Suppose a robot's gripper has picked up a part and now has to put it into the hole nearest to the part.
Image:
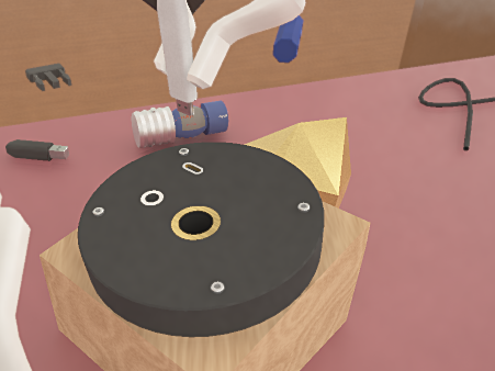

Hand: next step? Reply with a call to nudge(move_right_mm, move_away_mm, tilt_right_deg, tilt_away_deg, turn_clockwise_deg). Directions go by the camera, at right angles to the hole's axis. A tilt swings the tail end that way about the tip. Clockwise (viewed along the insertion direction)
nudge(0.0, 0.0, 0, 0, 0)
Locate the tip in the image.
[185, 112]
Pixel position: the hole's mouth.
[192, 168]
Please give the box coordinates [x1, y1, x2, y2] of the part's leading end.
[177, 108, 193, 116]
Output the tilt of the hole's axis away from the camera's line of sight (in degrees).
54
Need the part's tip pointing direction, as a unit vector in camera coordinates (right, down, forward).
[0.11, 0.72, 0.69]
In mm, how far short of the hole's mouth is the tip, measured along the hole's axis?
28 mm
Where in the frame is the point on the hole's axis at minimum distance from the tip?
[185, 112]
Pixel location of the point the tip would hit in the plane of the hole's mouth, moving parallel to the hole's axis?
[192, 168]
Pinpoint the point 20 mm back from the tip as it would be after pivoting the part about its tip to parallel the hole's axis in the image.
[179, 65]
